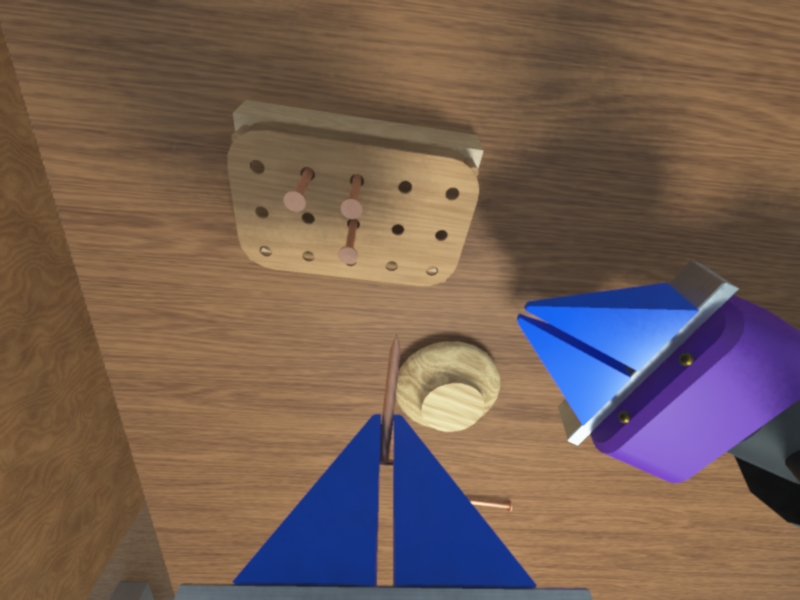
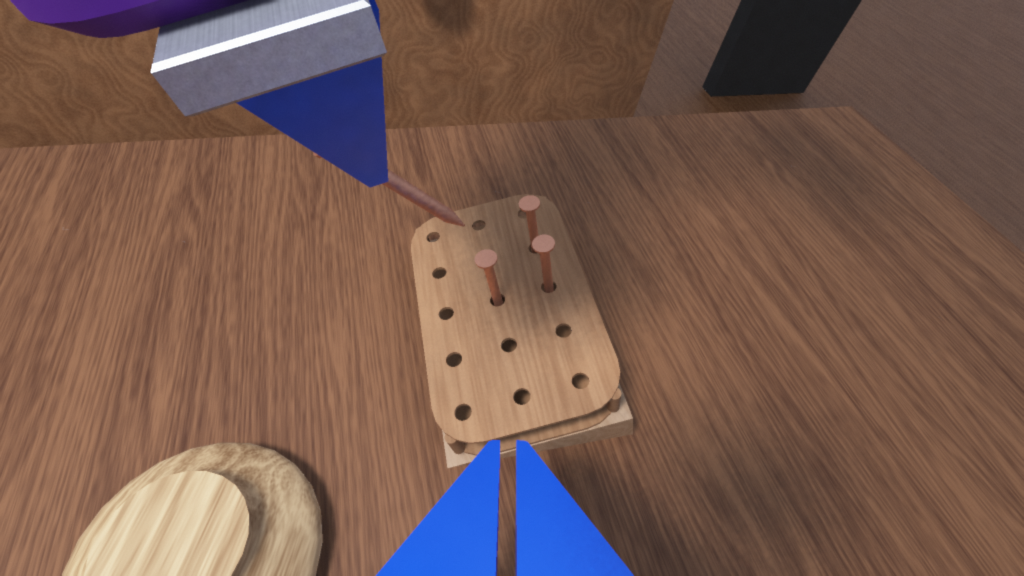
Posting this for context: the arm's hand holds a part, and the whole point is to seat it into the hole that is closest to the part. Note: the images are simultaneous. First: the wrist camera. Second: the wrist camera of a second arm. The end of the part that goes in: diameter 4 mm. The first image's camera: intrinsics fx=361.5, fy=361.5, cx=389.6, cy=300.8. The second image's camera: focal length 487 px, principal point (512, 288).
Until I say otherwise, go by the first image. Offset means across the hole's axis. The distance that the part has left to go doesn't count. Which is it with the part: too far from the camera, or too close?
Too far from the camera, 2.8 mm.
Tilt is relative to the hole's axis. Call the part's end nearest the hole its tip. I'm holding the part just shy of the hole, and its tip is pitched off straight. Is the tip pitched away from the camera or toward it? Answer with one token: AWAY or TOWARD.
TOWARD
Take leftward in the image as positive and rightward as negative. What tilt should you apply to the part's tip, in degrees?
7°
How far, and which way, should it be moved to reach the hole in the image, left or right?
1.0 mm right
